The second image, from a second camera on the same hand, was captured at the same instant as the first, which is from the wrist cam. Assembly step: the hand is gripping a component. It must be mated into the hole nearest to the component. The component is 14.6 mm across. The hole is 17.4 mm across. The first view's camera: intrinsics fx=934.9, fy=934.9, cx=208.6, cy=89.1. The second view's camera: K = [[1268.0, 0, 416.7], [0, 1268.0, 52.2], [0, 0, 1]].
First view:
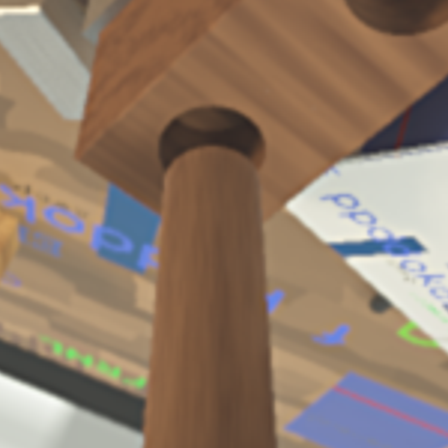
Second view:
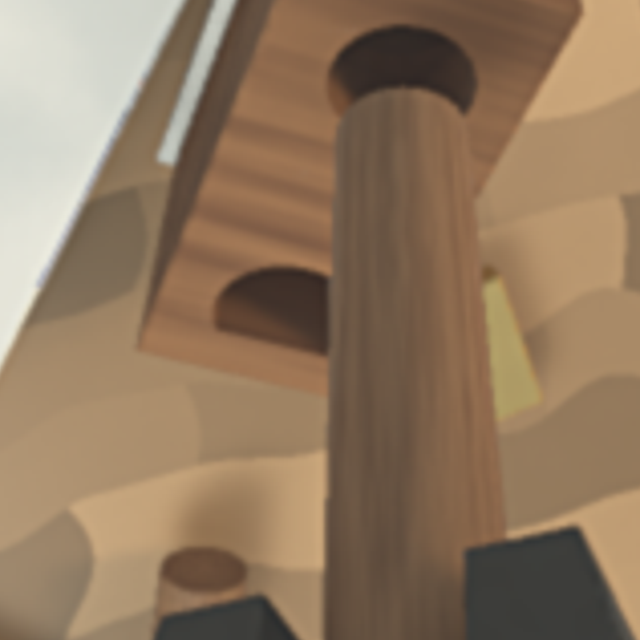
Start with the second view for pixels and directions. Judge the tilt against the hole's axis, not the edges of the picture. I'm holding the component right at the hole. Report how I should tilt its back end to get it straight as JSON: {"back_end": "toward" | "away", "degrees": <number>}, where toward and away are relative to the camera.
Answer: {"back_end": "toward", "degrees": 2}

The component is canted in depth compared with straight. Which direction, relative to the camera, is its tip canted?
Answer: Toward the camera

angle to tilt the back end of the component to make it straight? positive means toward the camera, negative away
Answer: +2°
